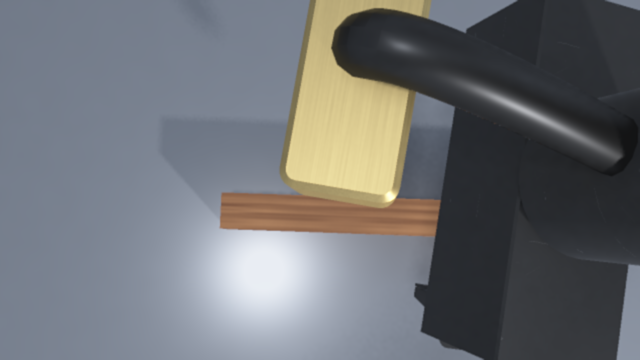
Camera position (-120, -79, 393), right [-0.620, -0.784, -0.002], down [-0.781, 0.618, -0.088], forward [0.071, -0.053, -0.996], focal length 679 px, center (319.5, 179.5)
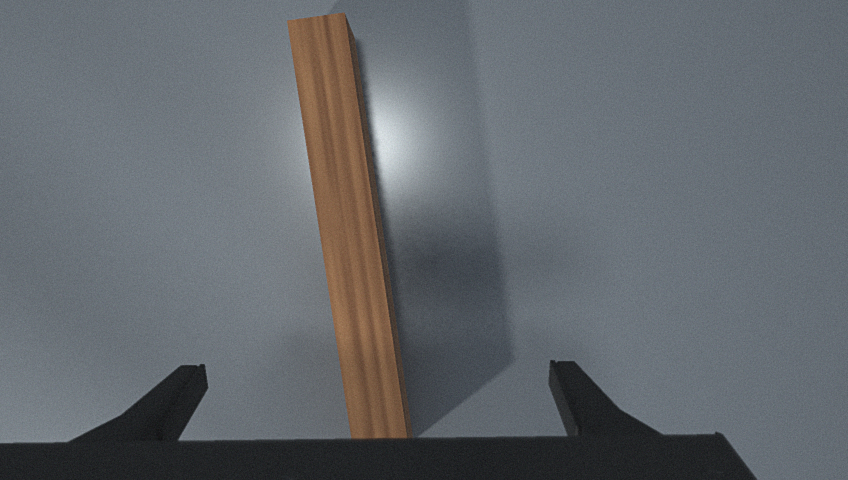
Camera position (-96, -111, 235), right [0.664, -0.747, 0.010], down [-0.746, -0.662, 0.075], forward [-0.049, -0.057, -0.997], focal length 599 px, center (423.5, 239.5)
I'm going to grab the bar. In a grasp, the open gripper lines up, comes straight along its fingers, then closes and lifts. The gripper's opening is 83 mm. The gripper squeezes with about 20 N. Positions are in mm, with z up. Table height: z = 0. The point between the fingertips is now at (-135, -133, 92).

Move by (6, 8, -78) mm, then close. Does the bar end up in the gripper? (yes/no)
yes
